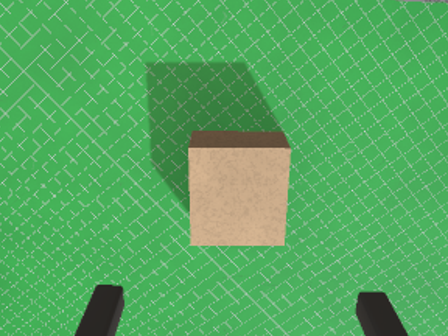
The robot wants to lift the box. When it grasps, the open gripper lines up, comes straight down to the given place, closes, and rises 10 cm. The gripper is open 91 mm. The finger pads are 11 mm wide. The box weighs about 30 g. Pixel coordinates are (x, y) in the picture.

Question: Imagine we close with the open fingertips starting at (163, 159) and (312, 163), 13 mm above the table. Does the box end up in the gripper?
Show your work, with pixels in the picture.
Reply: Way in: clear.
The fingers overlap it by 20 mm from their tips.
Width at the pads: 56 mm
Once gripped, the pads press on it head-on.
Weight: about 30 g
Center of mass: (237, 187), 16 mm horizontally from the middle of where it's gripped
The pads can hold that.
Answer: Yes
